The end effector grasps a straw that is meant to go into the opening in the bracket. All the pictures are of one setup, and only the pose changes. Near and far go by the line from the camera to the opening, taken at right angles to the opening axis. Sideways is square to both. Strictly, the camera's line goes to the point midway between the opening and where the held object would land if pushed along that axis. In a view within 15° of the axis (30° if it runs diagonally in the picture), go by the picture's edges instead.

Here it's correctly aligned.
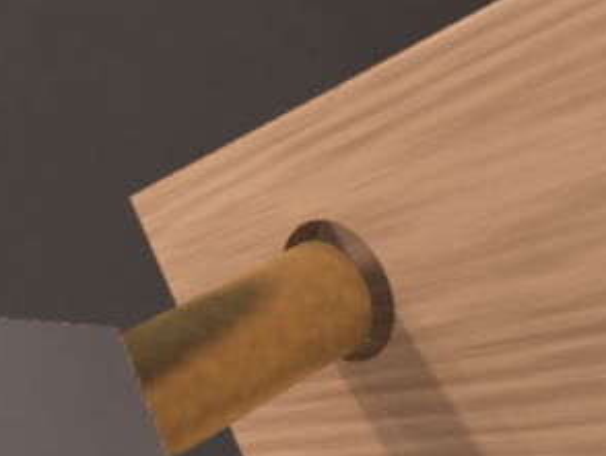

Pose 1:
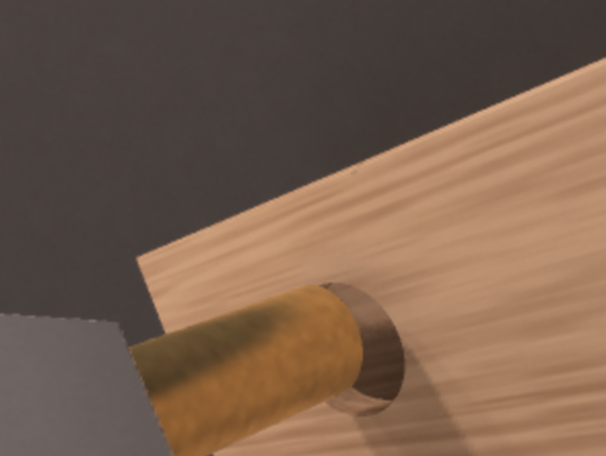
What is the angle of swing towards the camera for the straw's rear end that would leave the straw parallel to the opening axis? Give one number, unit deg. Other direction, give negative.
1

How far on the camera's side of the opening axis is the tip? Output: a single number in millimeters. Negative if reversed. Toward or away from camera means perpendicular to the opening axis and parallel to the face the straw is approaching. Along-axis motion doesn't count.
2
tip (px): (317, 341)
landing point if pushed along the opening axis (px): (347, 326)
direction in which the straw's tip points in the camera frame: [0.74, -0.35, 0.58]

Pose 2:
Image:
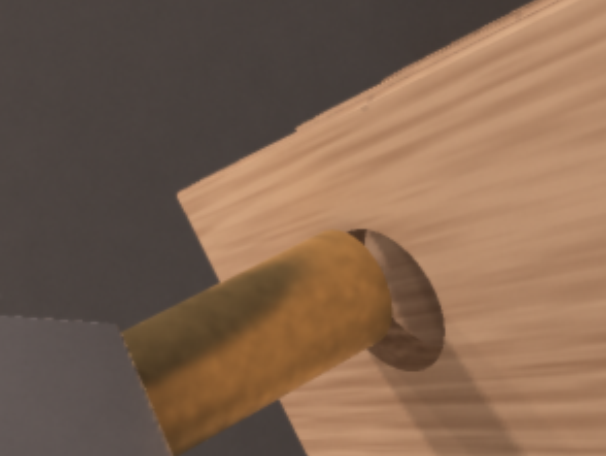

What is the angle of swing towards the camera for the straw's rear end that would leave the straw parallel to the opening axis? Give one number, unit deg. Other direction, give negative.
-1

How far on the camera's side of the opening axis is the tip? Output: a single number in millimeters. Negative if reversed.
-1
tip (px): (348, 288)
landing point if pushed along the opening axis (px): (361, 280)
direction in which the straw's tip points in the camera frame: [0.80, -0.47, 0.38]

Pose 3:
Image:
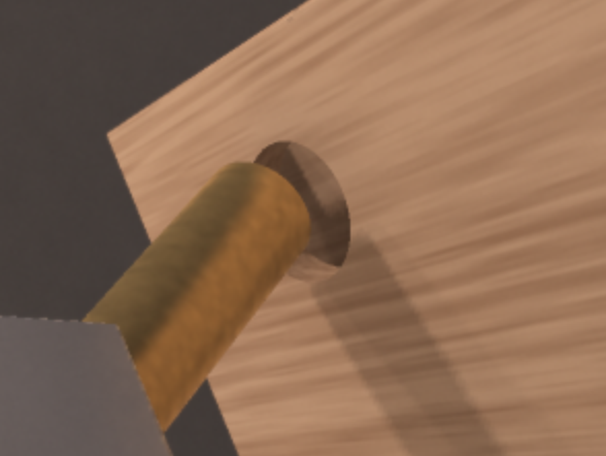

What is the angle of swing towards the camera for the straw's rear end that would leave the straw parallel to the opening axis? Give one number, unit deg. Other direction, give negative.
-8

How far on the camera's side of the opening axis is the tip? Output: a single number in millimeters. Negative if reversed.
1
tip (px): (257, 214)
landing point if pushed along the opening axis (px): (298, 196)
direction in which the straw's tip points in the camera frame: [0.50, -0.70, 0.51]

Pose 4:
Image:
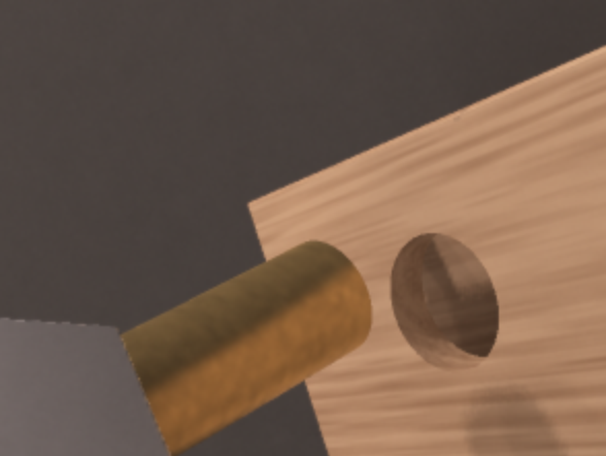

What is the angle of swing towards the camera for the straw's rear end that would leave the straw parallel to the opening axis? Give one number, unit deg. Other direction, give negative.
-2

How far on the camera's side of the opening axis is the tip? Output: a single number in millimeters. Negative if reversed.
-1
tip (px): (326, 297)
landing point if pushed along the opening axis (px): (420, 261)
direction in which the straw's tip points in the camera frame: [0.74, -0.46, 0.48]

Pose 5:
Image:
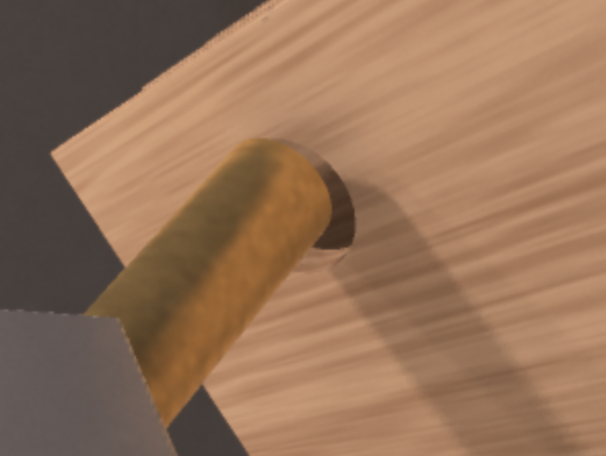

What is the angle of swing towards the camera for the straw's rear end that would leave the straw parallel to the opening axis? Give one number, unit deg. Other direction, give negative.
9

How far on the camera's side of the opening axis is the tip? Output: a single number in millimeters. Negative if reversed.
4
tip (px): (278, 190)
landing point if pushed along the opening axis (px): (302, 168)
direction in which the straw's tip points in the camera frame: [0.56, -0.72, 0.41]

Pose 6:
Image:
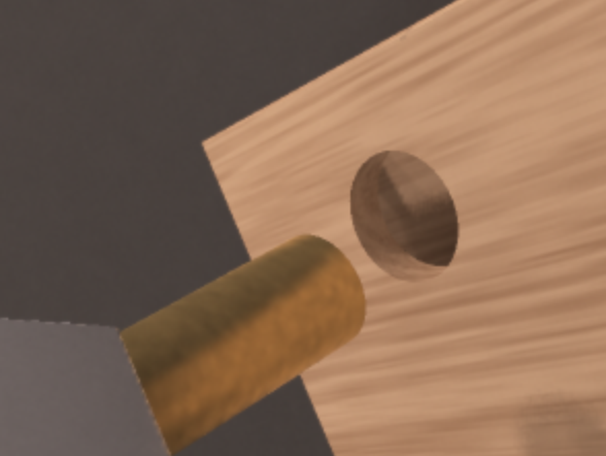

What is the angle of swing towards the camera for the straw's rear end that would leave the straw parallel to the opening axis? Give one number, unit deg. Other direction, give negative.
-1

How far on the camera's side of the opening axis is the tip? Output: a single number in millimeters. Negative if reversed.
3
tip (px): (319, 291)
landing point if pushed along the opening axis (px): (431, 227)
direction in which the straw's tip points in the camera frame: [0.72, -0.48, 0.50]
